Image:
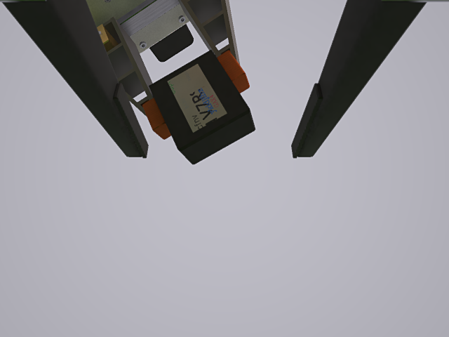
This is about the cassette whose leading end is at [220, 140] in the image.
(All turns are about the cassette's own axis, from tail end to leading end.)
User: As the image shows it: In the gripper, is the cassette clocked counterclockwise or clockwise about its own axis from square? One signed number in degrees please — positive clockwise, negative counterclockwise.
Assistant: 3
